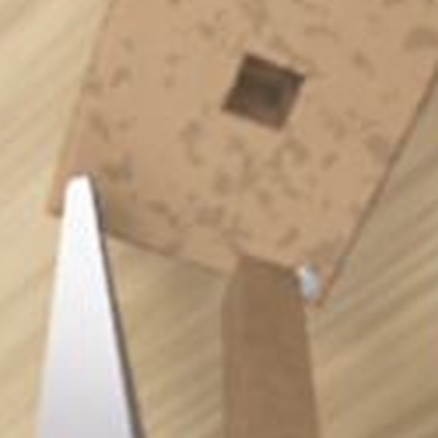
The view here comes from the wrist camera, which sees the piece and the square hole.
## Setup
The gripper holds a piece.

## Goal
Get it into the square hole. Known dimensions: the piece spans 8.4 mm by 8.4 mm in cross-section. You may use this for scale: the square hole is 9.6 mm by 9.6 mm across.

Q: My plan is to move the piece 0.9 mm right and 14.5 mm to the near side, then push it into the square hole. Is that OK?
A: No. Swing the piece's tail end 3 degrees to the far side, pivoting on its tip. Turn it 2 degrees clockwise, as seen from its tail end. Then make that move, and push it straight in.
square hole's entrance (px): (264, 95)
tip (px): (260, 287)
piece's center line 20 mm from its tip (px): (265, 365)
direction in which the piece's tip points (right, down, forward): [-0.03, -0.60, 0.80]
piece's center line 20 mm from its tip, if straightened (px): (260, 373)
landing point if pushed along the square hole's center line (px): (259, 185)
